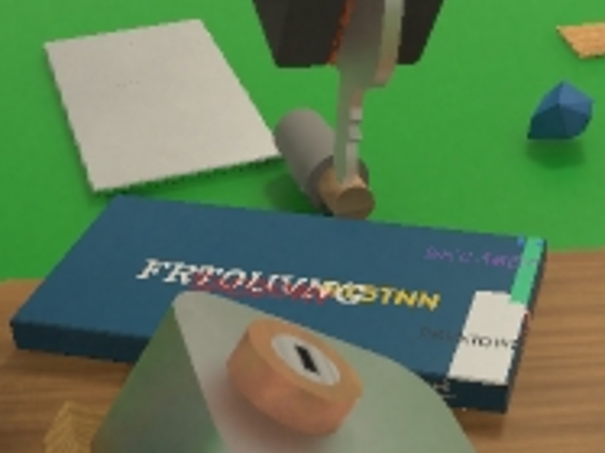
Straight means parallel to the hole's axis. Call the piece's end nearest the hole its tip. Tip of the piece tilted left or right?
Right
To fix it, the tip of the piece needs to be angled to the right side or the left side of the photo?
It needs to be angled to the left side.
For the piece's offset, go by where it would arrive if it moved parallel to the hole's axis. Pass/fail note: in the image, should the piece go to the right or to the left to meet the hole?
To the right
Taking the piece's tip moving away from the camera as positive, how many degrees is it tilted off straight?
15°
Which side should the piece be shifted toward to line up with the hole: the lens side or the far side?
the lens side
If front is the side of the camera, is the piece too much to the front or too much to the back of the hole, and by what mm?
Too much to the back, 22.6 mm.
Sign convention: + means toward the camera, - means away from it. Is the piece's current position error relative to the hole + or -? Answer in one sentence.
The error is -.
